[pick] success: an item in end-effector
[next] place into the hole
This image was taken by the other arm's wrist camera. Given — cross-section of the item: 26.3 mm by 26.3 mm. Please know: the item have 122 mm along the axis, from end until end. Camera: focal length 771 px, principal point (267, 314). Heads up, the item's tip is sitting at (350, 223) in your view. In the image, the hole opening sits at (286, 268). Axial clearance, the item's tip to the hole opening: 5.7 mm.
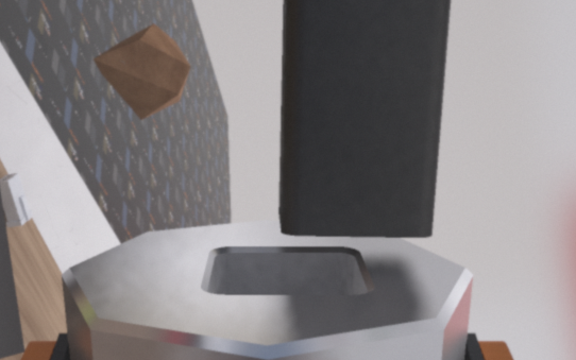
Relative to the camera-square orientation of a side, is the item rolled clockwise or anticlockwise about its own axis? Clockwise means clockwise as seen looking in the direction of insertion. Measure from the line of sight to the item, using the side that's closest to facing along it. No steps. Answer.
anticlockwise

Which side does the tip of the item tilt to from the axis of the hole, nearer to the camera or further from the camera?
nearer

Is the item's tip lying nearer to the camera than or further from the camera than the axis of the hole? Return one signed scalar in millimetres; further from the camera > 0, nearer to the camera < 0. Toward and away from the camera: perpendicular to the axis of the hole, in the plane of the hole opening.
10.3

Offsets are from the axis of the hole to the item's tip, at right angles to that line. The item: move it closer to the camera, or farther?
Closer

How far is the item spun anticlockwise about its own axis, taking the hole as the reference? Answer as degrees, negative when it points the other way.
0

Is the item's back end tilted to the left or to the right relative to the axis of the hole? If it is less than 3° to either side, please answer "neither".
neither

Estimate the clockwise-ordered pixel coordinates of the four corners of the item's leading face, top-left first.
(278, 210), (408, 212), (435, 238), (281, 236)

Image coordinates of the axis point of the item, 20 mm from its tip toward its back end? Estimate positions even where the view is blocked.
(355, 112)

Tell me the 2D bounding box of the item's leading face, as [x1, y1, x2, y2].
[278, 210, 435, 238]

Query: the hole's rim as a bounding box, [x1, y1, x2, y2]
[205, 247, 370, 292]

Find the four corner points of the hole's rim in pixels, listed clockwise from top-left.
(215, 247), (353, 247), (370, 292), (205, 292)

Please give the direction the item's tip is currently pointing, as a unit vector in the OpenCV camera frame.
[-0.02, 0.96, 0.29]

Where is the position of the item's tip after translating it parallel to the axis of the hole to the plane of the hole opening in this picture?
(349, 253)

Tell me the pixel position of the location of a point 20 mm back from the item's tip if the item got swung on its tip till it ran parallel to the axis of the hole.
(354, 112)
